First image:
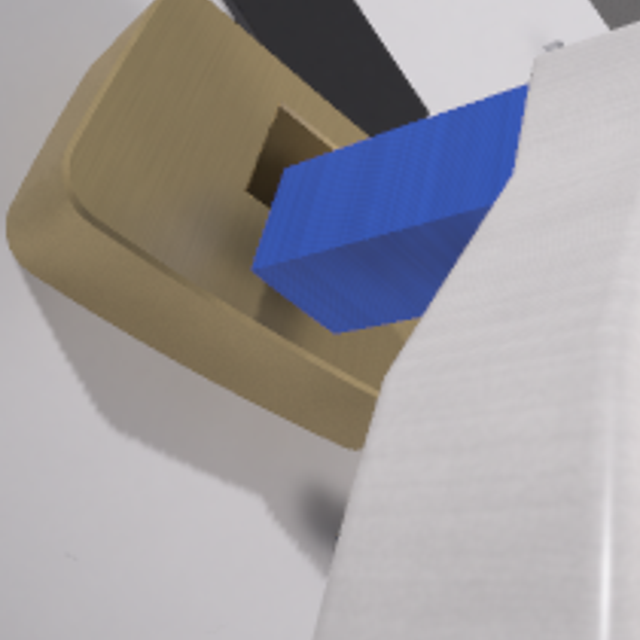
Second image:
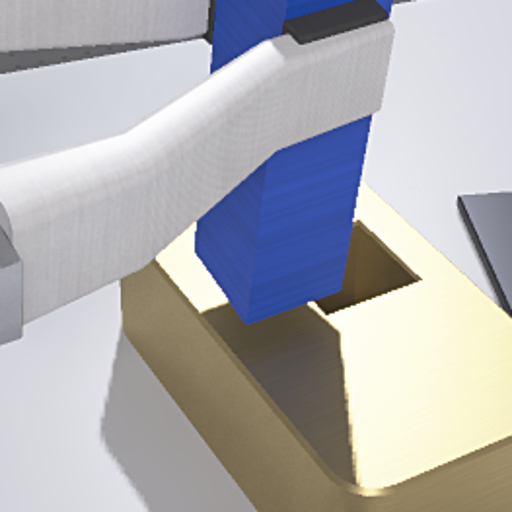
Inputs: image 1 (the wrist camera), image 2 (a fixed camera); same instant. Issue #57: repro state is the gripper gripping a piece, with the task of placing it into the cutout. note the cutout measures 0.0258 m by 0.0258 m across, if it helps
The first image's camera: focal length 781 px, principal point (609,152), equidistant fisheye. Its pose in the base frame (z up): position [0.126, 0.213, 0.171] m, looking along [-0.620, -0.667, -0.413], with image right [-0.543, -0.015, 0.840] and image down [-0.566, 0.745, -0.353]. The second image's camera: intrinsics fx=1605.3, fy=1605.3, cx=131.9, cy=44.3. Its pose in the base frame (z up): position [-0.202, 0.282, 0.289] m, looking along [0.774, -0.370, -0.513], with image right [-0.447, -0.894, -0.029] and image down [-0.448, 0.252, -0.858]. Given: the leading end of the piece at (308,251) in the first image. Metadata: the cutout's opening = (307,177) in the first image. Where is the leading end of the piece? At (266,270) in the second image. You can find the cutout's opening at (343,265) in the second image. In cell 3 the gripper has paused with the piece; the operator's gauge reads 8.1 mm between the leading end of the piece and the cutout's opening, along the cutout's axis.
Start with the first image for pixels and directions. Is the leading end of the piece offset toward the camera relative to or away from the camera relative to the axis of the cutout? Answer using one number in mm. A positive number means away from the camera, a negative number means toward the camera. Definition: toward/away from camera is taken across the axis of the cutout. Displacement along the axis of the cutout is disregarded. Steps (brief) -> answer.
The first image: tip at (308,251), cutout at (307,177)
The second image: tip at (266,270), cutout at (343,265)
Let g be the gap along the axis, d the offset away from the first image's camera, and s the offset downward in the first image
s ≈ 14.6 mm
In the first image it looks -7.3 mm out along the axis: 0.7 g + 0.71 d - 0.04 s = -7.3
In the second image it looks -18.0 mm across the axis (right is positive): 1.0 d - 0.03 s = -18.0
Solving: g = 8.2 mm, d = -17.6 mm
Final answer: -17.6
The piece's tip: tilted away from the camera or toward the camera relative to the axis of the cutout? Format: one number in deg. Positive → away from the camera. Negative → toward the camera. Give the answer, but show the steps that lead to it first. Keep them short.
Tip at (308,251)
30 mm back along its center line: (423,220)
If it were straight, that would be at (407,206)
The difference has a component of 9.3 px away from the camera
At about 3.38 px/mm, that's 9.3 / 3.38 = 2.8 mm
Its rear end leans asin(2.8 / 30) = 5° that way, so its tip points toward the camera
Final answer: -5
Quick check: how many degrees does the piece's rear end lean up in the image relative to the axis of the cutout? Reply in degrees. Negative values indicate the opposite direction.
-7
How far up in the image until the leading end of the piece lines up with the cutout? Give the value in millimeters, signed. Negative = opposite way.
14.6
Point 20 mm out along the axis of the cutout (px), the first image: (364,146)
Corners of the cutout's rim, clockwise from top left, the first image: (282,104), (358,166), (334,251), (248,190)
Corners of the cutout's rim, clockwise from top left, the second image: (270,252), (358,221), (418,279), (327,312)
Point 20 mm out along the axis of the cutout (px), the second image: (346,199)
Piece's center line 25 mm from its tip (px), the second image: (276,194)
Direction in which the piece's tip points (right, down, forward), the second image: [-0.04, 0.78, 0.63]
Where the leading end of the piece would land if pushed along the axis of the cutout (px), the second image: (265,297)
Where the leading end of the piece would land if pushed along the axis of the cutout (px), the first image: (286,262)
